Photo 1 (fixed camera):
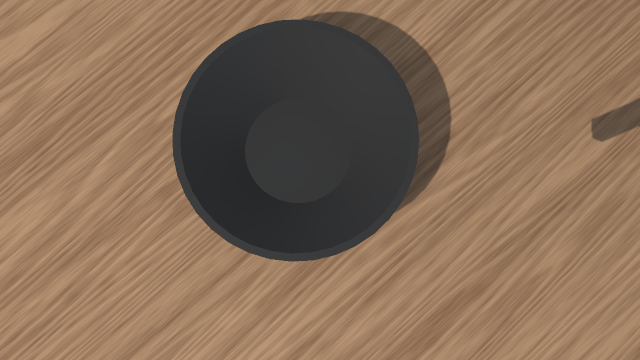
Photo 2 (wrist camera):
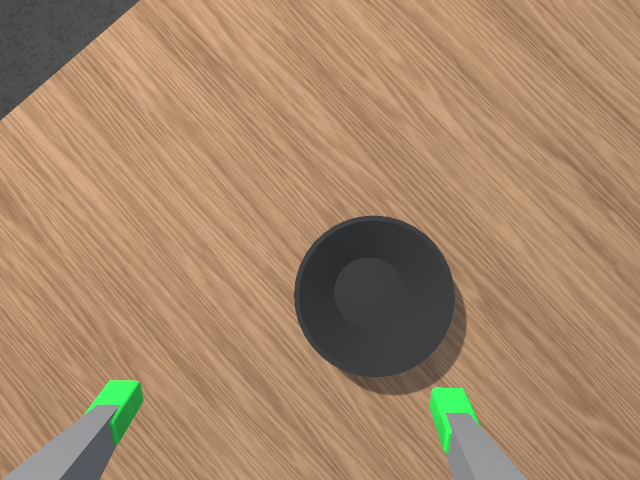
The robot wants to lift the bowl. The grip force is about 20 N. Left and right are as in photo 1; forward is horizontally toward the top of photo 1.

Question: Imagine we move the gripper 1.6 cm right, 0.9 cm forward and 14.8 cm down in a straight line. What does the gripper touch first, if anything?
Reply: Nothing
